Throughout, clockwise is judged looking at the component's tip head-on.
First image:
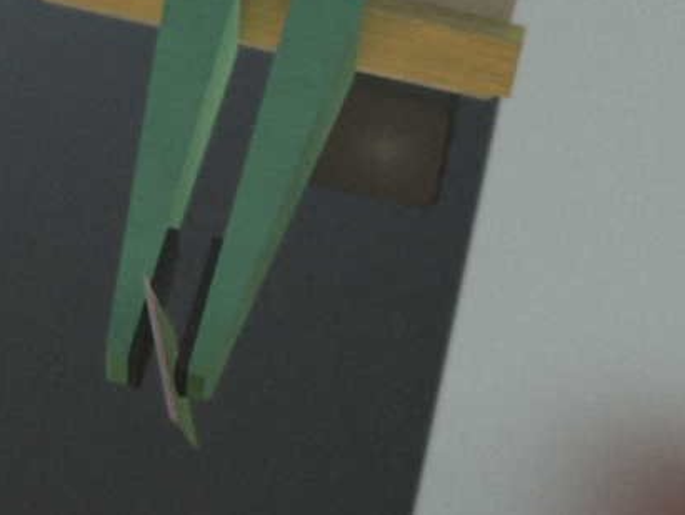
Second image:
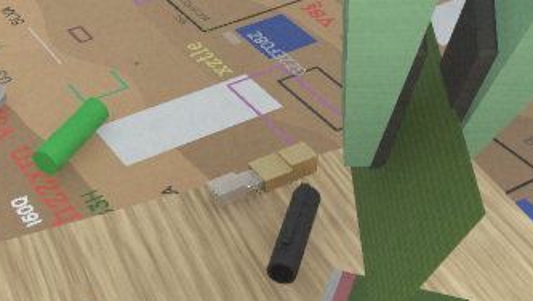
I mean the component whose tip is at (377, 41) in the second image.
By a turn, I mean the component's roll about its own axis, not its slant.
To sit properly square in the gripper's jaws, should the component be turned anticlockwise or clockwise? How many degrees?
clockwise, 24°
